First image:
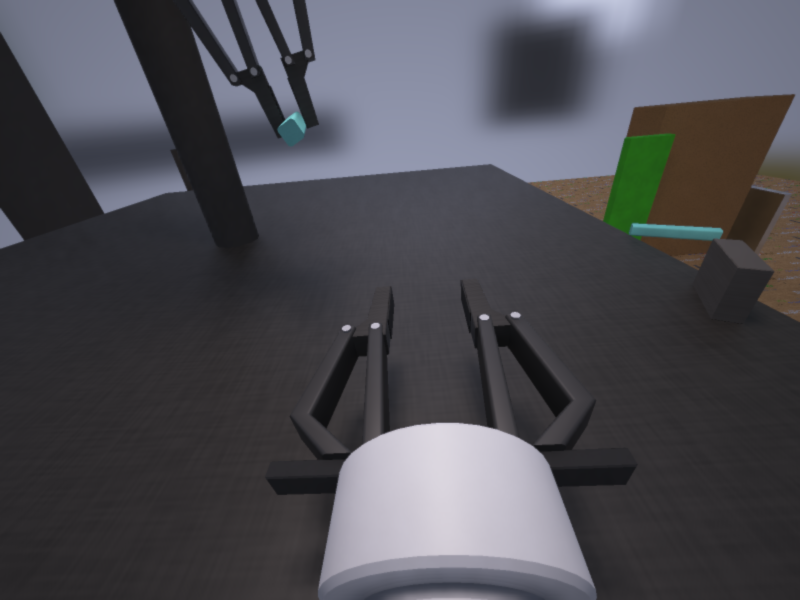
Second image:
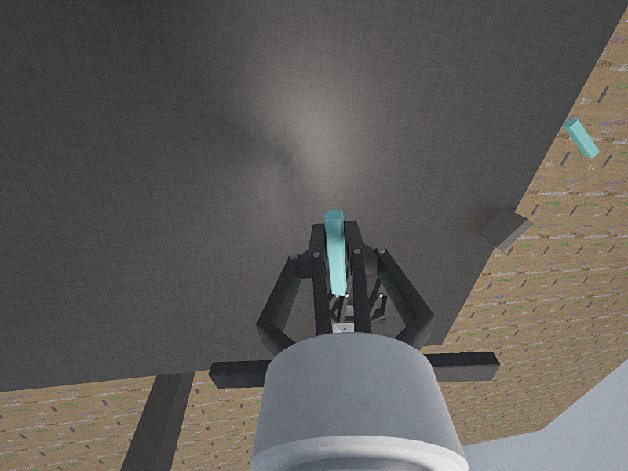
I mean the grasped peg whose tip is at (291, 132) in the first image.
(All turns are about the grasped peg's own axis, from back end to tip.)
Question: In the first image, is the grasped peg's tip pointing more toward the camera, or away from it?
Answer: toward
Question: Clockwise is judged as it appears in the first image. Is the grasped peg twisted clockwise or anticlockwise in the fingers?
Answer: anticlockwise
